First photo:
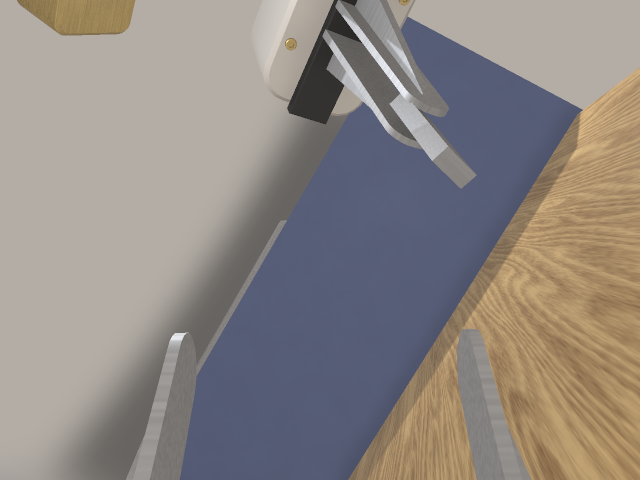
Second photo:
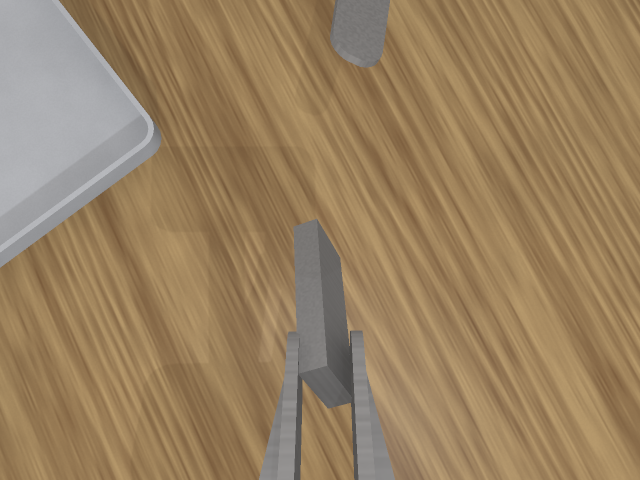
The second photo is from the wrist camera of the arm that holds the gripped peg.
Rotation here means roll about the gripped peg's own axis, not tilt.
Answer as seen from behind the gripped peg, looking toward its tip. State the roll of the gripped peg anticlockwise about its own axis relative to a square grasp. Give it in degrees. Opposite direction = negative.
22
